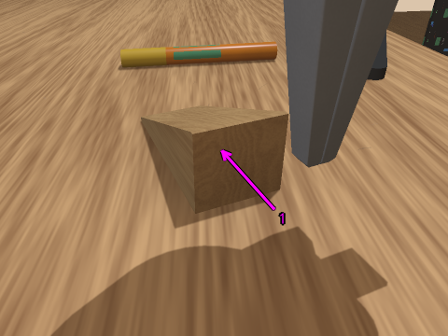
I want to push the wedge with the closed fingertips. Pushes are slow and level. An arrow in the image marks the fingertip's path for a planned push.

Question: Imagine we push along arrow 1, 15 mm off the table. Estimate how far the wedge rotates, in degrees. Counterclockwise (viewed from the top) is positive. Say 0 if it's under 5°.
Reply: 0
